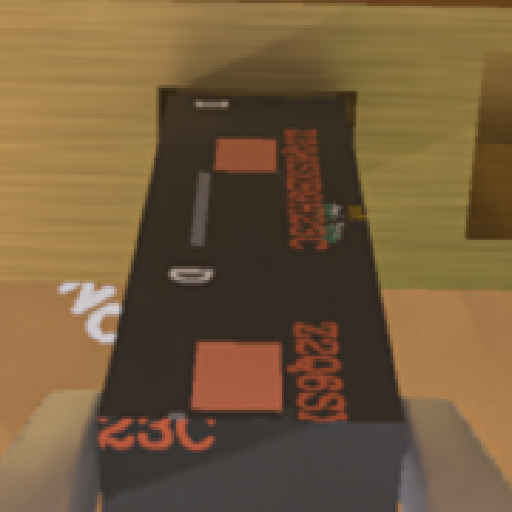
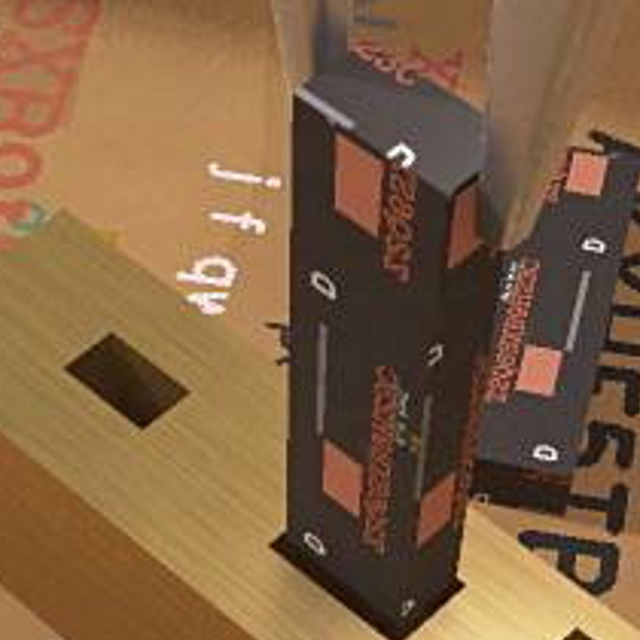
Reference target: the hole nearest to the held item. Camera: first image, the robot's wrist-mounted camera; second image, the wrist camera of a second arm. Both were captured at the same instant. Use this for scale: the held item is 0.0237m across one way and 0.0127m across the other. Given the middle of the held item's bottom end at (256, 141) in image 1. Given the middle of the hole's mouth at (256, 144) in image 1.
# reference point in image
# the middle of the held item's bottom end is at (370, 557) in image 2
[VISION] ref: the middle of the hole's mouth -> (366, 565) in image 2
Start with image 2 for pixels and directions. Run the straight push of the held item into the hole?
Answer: Yes. It's lined up and straight, so guide it straight in.

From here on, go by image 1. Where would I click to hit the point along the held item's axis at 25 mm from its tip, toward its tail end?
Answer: (254, 208)

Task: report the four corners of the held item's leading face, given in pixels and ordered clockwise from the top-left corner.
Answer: (168, 94), (345, 98), (340, 186), (170, 183)

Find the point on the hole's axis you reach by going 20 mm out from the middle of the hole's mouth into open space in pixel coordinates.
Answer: (255, 197)

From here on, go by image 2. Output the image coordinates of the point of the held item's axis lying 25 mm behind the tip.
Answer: (379, 452)

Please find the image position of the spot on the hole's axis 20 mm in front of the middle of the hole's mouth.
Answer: (372, 483)

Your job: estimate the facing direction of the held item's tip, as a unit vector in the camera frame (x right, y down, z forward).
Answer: [0.00, 0.52, 0.86]

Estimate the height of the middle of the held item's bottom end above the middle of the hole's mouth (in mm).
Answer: 1 mm

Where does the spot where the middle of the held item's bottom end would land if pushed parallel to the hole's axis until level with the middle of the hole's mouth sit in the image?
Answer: (370, 561)

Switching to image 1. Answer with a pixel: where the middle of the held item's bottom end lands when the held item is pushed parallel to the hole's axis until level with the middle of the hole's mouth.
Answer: (256, 138)
